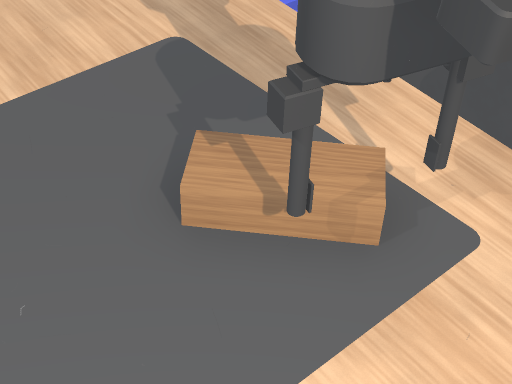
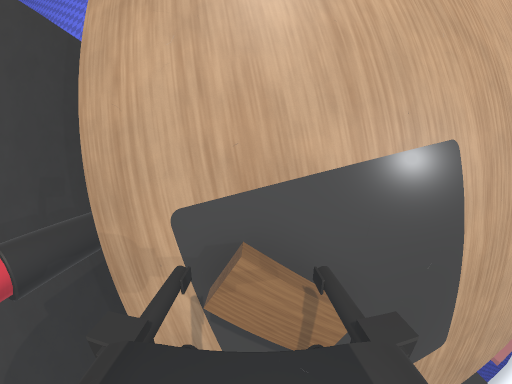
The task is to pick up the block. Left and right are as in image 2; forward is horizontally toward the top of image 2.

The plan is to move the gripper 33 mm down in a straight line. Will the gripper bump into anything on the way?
No
